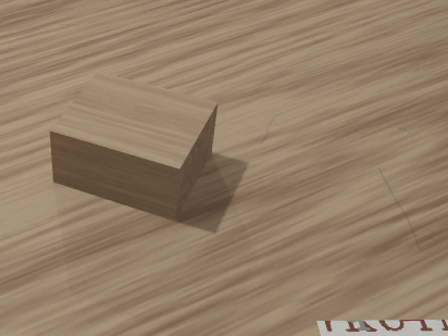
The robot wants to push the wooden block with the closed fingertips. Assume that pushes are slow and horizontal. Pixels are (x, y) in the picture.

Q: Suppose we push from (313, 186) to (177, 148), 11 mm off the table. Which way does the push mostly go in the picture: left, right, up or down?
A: left

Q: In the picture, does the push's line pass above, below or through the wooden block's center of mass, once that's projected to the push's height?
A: Through it

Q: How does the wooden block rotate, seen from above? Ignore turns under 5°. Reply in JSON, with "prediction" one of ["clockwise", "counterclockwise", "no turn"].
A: {"prediction": "no turn"}
